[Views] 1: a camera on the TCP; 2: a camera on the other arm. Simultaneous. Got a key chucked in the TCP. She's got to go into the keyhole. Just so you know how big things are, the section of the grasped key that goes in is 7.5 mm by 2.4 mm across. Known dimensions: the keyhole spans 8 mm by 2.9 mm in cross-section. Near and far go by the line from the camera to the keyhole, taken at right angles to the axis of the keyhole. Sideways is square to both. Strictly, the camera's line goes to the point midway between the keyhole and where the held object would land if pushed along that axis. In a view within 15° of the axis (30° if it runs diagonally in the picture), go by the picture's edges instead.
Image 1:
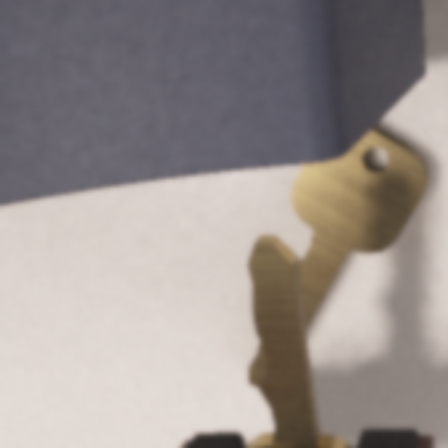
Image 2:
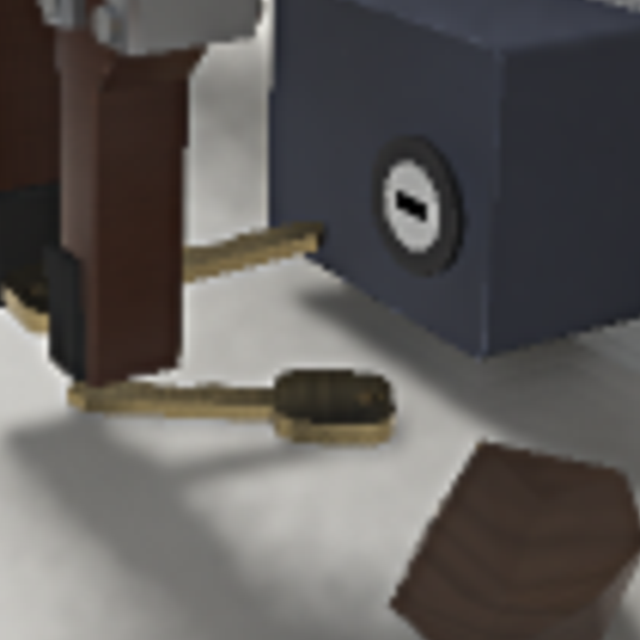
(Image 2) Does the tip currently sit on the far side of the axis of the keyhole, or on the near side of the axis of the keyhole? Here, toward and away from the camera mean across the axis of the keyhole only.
far side
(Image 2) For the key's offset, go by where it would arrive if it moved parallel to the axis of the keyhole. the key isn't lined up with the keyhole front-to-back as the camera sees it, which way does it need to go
forward, toward the camera
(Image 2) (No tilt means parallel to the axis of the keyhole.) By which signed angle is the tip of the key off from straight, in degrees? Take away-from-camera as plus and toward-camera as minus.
-5°
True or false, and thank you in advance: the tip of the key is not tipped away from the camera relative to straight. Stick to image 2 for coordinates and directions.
True
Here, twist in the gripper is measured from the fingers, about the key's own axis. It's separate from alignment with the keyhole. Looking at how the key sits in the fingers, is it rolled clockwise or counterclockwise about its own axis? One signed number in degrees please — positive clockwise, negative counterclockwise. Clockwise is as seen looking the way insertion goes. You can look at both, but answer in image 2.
0
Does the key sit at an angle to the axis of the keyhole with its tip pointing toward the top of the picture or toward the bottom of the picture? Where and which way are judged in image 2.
up
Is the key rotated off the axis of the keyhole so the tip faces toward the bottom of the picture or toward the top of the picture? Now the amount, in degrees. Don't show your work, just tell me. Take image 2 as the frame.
up, 2 degrees
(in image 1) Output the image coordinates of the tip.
(265, 238)
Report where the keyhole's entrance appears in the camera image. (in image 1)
(263, 126)
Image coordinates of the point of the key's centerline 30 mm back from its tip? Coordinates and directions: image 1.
(292, 430)
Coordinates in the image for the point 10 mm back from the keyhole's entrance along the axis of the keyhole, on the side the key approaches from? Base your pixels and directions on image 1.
(274, 206)
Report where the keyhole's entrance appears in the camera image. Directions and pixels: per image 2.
(411, 206)
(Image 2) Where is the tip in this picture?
(321, 230)
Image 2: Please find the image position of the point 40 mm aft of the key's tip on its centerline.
(79, 291)
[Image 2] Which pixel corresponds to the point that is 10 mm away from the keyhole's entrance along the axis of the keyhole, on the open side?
(358, 217)
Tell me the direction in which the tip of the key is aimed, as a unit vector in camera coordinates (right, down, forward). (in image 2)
[0.92, -0.19, 0.36]
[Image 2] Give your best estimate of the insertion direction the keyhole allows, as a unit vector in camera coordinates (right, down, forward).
[0.89, -0.14, 0.43]
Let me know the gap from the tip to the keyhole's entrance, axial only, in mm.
14.8 mm
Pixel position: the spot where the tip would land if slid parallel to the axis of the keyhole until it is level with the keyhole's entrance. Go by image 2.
(401, 213)
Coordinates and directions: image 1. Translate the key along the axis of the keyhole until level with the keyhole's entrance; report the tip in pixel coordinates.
(249, 124)
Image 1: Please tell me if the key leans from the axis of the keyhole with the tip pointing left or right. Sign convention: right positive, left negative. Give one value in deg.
2
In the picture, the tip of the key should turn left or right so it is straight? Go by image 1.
left
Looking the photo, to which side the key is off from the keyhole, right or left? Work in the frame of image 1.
Left
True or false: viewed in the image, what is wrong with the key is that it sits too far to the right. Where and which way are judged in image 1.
False
